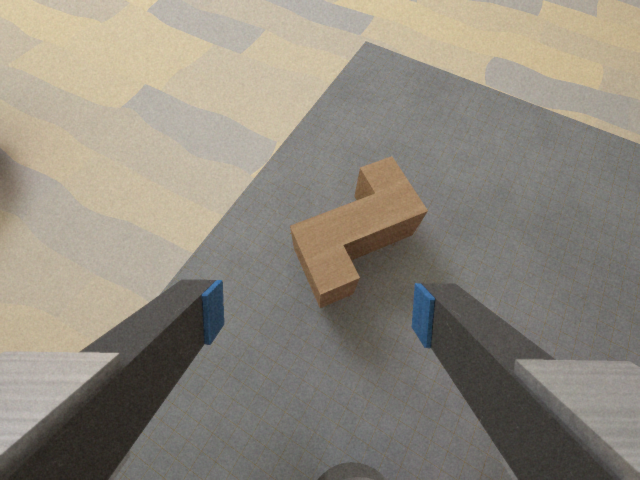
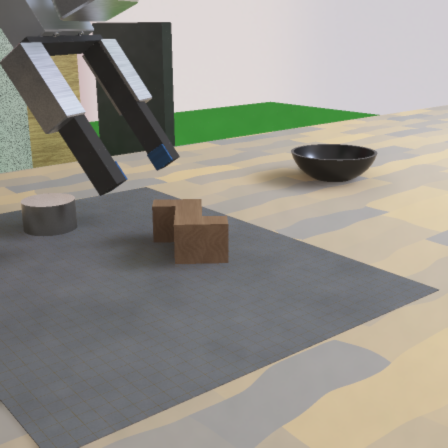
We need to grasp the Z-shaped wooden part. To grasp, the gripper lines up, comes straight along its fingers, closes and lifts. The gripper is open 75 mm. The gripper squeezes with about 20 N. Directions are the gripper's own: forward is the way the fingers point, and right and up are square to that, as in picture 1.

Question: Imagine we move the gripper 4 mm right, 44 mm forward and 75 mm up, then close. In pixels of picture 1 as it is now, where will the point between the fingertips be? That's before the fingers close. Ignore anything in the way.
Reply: (329, 125)

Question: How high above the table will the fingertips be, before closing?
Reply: 57 mm

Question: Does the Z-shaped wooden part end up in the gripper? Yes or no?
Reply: No

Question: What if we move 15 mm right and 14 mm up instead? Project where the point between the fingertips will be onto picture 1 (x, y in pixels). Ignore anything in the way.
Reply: (357, 270)
